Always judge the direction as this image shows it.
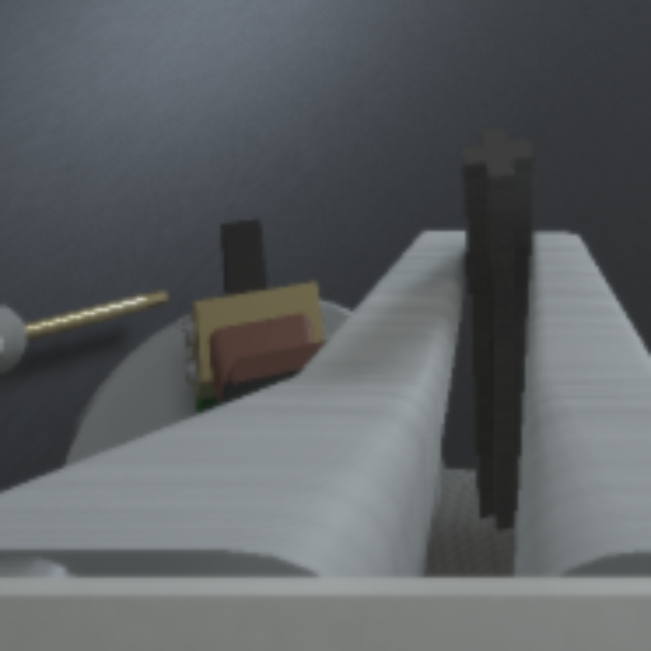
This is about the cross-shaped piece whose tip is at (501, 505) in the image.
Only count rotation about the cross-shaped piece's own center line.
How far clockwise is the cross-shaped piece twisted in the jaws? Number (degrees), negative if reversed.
-12
